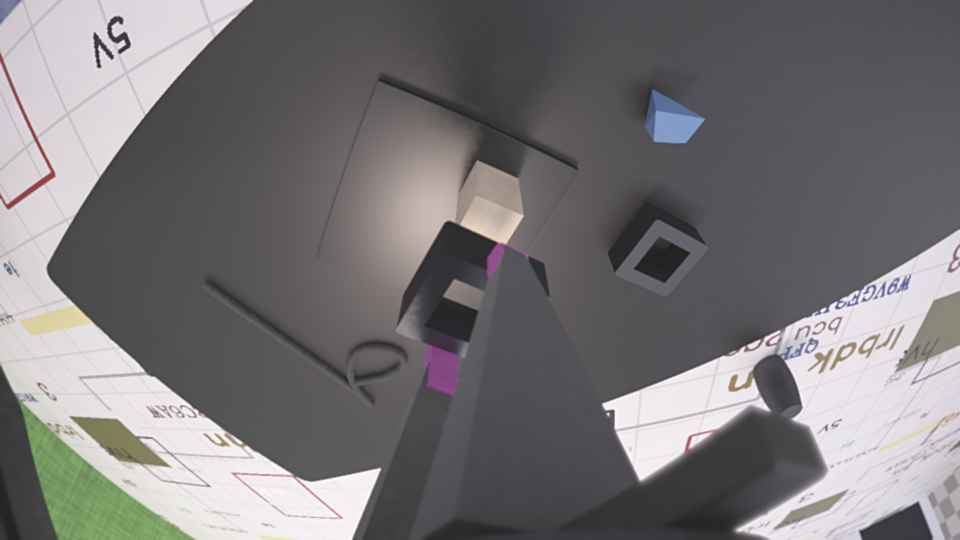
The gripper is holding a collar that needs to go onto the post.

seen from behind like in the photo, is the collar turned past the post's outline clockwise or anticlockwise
clockwise

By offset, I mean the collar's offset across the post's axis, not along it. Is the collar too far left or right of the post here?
left

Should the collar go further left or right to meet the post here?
right
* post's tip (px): (488, 225)
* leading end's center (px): (471, 280)
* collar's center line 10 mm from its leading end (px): (471, 305)
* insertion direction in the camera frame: [0.00, -0.62, 0.78]
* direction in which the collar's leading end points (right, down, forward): [0.00, -0.62, 0.78]
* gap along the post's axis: 28.3 mm
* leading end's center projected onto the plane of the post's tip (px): (473, 226)
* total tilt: 0 degrees
